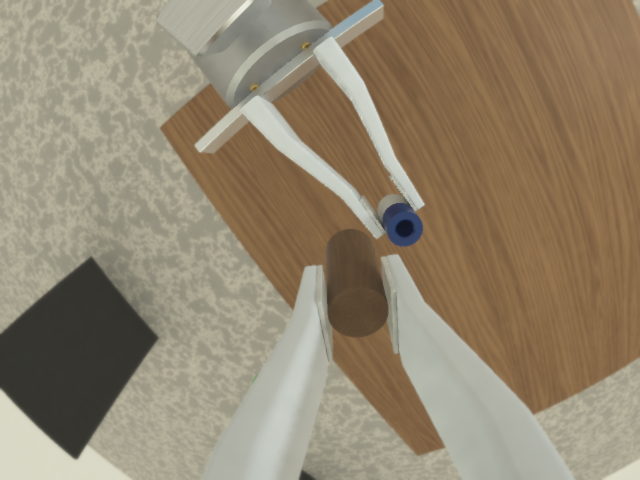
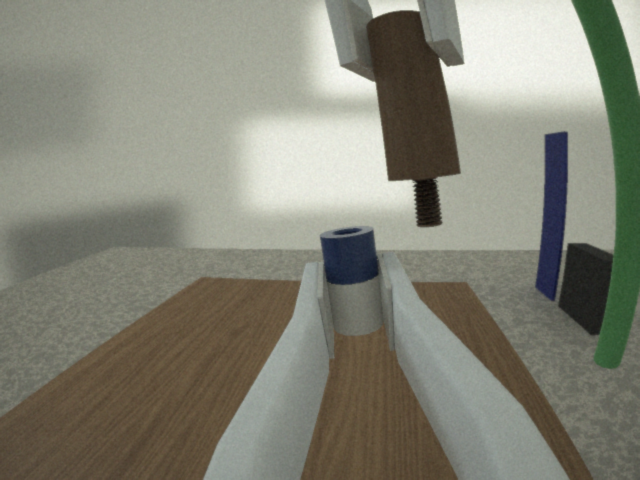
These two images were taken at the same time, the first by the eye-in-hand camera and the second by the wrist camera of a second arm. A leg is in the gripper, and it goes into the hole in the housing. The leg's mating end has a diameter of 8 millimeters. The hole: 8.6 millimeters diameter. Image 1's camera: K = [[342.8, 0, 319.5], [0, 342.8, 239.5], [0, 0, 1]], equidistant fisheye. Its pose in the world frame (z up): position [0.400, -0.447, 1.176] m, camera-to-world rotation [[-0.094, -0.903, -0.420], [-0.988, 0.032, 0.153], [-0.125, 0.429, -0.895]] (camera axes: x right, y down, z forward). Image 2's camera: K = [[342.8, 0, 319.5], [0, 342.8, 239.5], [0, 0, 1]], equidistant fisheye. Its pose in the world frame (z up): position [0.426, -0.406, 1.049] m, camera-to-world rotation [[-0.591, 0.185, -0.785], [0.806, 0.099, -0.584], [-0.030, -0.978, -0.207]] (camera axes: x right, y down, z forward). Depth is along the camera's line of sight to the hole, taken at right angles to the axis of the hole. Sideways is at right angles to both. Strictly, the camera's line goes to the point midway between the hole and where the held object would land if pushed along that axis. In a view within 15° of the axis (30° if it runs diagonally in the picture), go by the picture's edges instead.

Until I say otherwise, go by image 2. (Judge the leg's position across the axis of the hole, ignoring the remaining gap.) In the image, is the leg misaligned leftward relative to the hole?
No

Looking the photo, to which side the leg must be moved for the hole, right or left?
Left

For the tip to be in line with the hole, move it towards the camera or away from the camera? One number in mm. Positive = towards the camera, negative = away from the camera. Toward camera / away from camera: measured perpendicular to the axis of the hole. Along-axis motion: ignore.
-9.5

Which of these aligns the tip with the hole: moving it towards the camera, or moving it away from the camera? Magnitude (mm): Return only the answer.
Away, 9.5 mm
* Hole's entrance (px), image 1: (405, 229)
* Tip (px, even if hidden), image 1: (348, 240)
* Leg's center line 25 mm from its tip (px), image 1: (351, 263)
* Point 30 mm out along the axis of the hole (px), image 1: (420, 256)
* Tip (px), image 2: (429, 224)
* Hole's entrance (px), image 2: (346, 231)
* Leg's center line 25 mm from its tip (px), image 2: (419, 137)
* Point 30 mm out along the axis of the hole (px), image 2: (332, 137)
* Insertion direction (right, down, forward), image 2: [0.15, 0.97, 0.19]
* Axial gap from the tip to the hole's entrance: 0.8 mm
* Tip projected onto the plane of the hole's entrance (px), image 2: (429, 227)
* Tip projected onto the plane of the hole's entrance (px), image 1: (348, 239)
